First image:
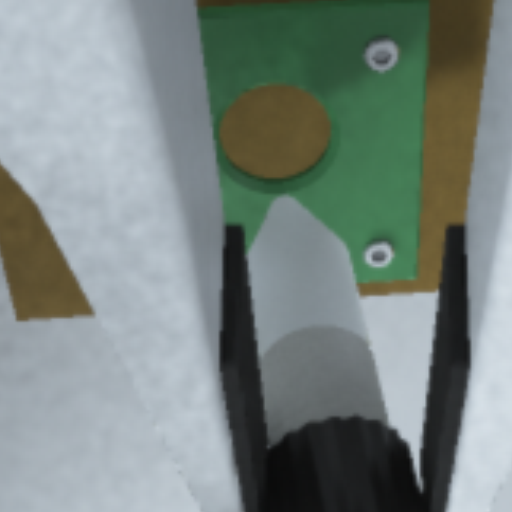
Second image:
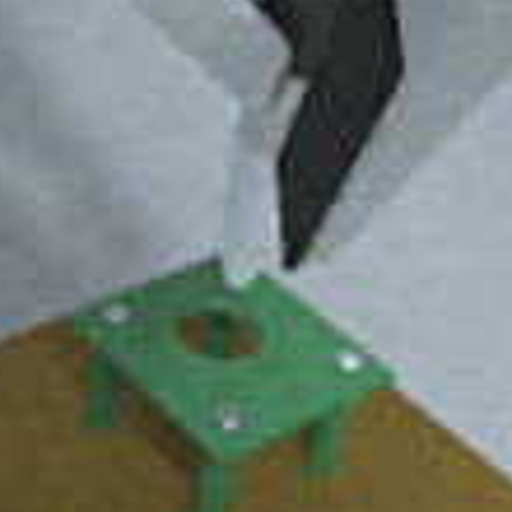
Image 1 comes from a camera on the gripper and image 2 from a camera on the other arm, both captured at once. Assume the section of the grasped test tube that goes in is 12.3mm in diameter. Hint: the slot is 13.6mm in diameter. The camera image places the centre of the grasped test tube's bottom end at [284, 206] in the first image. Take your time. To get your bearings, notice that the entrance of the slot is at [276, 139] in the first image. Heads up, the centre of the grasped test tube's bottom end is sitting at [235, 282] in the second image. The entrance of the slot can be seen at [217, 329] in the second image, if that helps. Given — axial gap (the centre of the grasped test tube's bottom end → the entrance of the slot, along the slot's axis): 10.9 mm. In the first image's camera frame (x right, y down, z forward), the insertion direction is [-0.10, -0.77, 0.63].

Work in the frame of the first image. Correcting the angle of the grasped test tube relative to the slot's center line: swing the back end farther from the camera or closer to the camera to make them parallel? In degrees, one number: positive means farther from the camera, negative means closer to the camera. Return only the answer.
-2

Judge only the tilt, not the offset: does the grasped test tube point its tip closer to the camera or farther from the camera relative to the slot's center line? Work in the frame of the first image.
closer

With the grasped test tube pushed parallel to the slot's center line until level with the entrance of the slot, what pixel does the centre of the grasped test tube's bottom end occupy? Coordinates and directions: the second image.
[225, 334]

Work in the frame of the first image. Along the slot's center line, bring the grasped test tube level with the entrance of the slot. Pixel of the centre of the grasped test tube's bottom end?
[278, 152]

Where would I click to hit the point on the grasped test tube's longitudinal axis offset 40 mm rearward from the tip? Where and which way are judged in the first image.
[334, 460]

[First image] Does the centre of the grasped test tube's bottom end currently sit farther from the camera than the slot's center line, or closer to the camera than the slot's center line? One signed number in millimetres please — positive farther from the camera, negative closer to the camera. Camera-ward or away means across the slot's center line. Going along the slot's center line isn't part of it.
1.8

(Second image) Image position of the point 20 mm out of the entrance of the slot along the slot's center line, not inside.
[236, 230]

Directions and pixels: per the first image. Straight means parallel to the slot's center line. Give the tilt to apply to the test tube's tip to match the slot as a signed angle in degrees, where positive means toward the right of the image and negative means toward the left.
+3°

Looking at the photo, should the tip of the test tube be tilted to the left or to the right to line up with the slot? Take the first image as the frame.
To the right.

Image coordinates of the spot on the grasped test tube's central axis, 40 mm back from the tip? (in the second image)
[299, 61]
